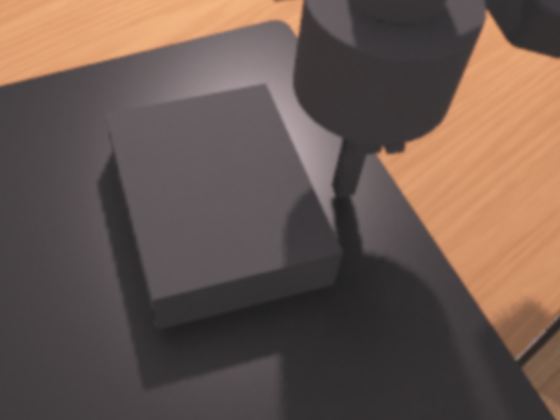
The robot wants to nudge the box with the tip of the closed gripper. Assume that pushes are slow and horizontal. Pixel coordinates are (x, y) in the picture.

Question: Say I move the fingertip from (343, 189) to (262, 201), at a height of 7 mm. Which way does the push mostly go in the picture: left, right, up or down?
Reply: left

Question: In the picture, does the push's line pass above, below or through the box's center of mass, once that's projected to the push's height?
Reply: Through it

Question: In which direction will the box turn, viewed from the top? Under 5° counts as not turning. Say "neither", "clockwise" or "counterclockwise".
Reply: neither
